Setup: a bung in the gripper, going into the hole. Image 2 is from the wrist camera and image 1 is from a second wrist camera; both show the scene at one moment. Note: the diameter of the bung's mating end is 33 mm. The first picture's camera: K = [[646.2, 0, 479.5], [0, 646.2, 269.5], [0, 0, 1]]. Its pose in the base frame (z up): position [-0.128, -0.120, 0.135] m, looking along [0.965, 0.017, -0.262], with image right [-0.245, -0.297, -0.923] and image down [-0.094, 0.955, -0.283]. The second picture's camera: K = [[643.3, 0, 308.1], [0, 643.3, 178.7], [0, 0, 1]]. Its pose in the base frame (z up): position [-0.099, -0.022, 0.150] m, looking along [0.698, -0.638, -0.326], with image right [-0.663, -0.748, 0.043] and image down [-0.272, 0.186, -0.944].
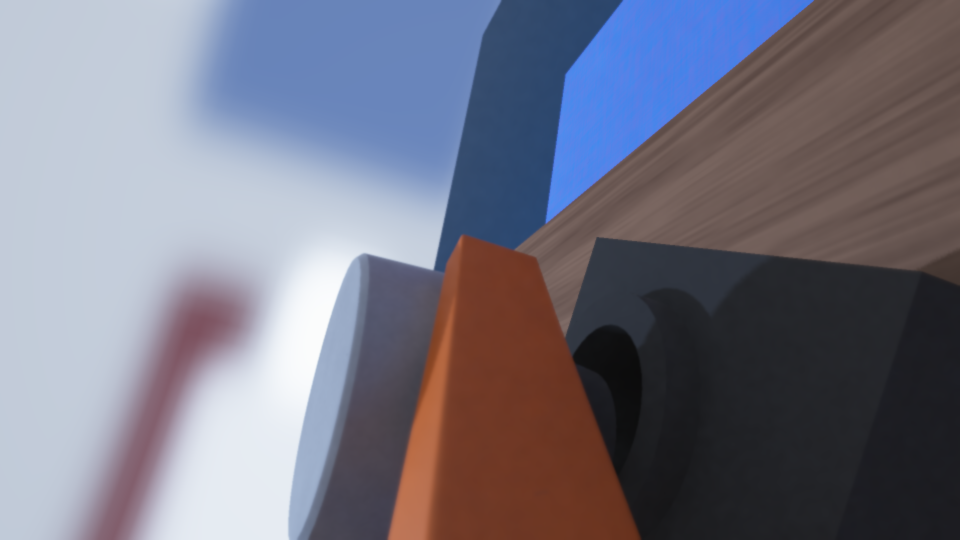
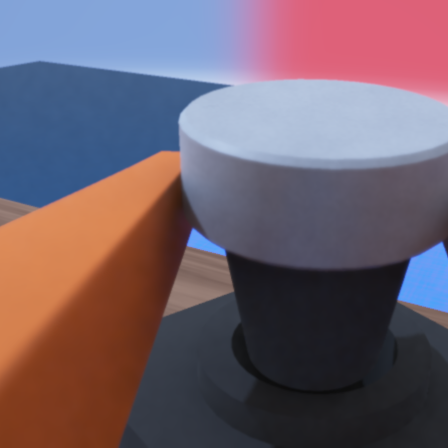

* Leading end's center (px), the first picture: (578, 439)
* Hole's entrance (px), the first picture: (591, 410)
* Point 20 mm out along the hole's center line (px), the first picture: (493, 385)
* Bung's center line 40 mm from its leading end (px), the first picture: (359, 399)
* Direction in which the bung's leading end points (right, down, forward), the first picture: [0.93, 0.24, 0.29]
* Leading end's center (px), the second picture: (313, 346)
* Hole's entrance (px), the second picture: (314, 340)
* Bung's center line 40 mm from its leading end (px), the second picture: (322, 145)
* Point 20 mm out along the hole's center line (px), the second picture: (319, 250)
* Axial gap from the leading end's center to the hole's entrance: 3.2 mm
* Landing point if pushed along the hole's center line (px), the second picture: (312, 360)
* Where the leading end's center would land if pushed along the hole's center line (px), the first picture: (594, 443)

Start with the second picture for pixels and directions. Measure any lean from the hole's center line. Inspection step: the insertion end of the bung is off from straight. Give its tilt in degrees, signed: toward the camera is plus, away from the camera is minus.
-3°

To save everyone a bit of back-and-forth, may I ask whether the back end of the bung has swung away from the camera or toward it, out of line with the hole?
Toward

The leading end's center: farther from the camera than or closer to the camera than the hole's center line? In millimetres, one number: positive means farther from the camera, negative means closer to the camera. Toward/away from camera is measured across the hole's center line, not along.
-6.7

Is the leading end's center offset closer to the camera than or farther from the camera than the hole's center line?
Closer

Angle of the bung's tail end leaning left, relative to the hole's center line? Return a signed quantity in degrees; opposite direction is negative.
0

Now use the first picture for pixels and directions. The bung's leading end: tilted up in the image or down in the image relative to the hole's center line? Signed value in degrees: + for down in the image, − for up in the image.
-3

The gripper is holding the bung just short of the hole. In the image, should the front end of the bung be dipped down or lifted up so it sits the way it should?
down

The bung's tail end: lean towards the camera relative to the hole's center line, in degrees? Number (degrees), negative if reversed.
1

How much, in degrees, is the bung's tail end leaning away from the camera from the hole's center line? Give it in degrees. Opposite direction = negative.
-1

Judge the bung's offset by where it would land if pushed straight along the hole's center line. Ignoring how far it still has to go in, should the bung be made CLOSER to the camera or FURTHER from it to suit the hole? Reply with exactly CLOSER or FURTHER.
FURTHER
